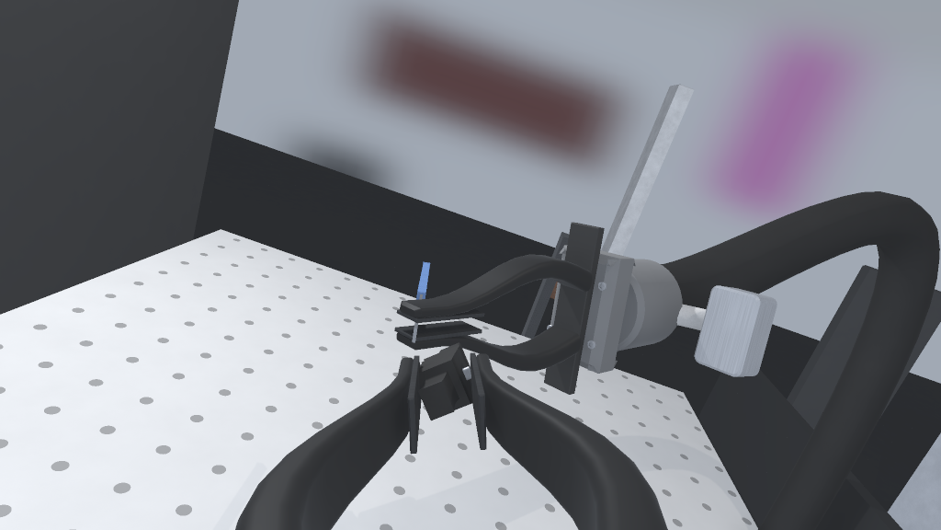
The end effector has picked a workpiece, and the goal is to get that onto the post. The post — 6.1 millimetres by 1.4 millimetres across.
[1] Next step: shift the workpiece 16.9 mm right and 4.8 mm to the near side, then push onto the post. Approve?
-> Not yet. That move goes the wrong way. Swing the workpiece's back end 8.8 degrees right and 5.0 degrees to the far side, pivoting on its leading end. Turn it 32.3 degrees clockwise, as seen from its back end. Shift the workpiece 16.9 mm left and 4.8 mm to the near side. Then guide it straight on.
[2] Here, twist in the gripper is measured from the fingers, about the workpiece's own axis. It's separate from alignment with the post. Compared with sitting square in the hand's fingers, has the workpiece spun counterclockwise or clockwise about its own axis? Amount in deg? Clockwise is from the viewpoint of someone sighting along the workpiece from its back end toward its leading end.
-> Counterclockwise, 21.1 degrees
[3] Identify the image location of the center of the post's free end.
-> (414, 335)
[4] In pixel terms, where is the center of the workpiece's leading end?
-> (456, 362)
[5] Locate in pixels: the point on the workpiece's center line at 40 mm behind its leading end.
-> (440, 392)
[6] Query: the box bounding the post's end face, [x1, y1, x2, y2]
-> [411, 327, 417, 342]
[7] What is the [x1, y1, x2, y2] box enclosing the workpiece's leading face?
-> [439, 342, 473, 382]
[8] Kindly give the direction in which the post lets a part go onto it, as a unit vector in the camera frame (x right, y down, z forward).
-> [-0.05, -0.16, 0.99]
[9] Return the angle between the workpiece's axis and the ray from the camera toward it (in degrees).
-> 15.3 degrees
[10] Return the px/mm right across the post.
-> 2.5
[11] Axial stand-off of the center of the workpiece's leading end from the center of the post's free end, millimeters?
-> 17.7 mm
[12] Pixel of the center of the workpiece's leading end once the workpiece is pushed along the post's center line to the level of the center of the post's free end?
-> (455, 348)
